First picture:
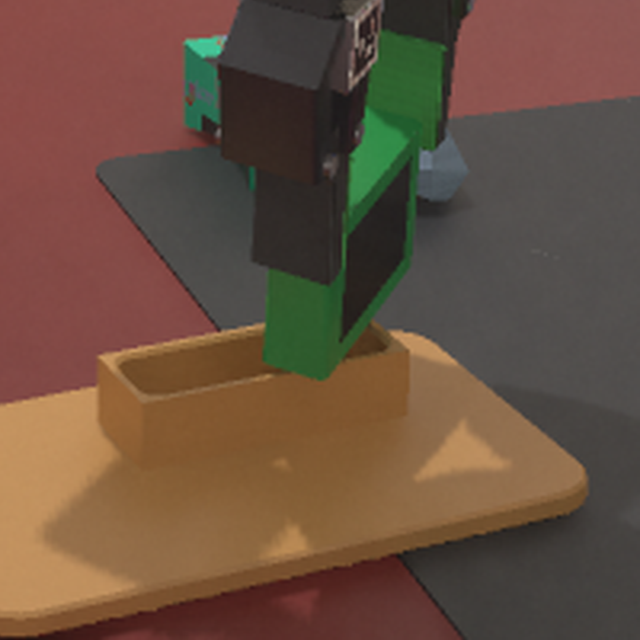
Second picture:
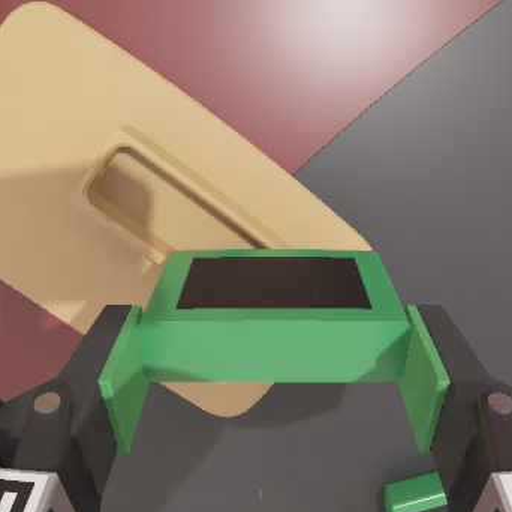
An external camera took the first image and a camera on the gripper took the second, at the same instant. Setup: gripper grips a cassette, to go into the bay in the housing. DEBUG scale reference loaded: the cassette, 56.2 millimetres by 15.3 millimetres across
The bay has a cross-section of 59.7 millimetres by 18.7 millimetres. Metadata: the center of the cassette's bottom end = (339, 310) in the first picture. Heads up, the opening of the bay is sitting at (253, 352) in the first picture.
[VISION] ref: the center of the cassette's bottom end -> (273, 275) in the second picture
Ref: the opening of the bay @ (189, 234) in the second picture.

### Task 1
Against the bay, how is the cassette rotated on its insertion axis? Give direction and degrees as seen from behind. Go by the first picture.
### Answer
Anticlockwise 41°
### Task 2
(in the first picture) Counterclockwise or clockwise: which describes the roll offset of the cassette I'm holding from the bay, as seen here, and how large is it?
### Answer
Counterclockwise, 41°.
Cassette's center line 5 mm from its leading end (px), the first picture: (340, 291)
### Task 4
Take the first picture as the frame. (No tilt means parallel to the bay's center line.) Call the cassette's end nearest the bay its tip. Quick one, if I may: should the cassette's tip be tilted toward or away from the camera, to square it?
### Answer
Toward
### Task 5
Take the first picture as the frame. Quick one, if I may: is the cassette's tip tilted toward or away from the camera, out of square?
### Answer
Away
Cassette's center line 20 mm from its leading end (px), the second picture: (273, 312)
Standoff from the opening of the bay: 3 mm
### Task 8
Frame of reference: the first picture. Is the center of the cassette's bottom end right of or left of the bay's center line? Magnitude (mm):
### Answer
19 mm right
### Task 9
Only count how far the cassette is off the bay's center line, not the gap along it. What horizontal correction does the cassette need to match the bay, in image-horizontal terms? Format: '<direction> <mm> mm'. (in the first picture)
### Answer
left 19 mm
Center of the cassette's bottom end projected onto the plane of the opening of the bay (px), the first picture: (338, 323)
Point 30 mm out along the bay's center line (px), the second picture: (179, 273)
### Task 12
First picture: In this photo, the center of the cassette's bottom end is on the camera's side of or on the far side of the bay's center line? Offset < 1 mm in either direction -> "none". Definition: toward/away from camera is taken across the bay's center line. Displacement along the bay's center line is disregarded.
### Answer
Far side
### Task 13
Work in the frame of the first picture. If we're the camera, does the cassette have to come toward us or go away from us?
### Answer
toward us
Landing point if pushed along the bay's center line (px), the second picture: (272, 271)
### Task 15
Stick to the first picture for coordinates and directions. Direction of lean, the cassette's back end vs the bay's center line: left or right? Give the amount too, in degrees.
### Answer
3 degrees right
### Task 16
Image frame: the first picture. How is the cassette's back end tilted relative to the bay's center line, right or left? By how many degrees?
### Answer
3 degrees right
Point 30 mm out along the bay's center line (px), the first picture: (254, 223)
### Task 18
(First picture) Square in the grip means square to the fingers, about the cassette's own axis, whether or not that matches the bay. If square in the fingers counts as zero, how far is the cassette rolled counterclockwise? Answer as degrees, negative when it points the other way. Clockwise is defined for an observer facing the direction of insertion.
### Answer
0
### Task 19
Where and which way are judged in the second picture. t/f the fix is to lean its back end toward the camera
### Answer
true
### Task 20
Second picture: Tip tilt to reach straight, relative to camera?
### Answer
5° away from the camera.
